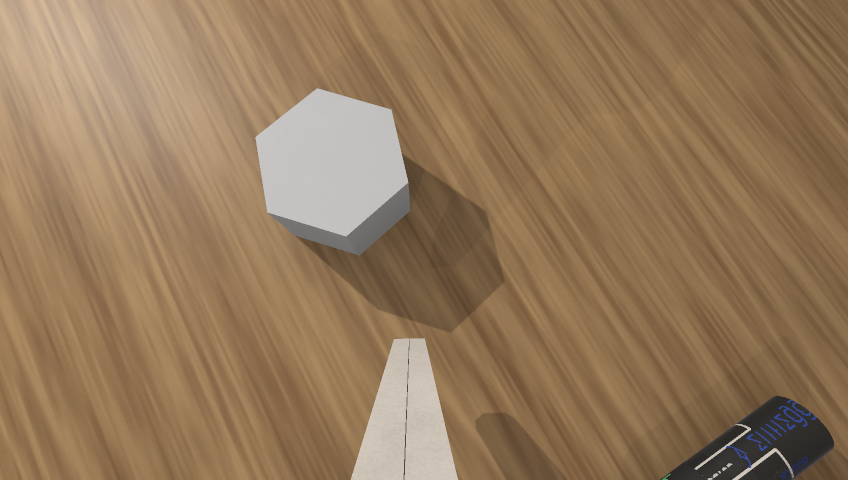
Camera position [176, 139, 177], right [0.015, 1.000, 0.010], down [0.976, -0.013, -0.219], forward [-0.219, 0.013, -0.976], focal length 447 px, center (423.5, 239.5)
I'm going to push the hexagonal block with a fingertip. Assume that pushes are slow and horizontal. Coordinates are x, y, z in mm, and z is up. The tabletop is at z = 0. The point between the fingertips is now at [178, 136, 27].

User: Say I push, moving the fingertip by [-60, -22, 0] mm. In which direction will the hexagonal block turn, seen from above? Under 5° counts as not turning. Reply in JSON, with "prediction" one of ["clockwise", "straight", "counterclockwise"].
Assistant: {"prediction": "straight"}

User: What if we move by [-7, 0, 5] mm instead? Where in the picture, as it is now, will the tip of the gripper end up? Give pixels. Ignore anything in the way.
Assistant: [409, 324]
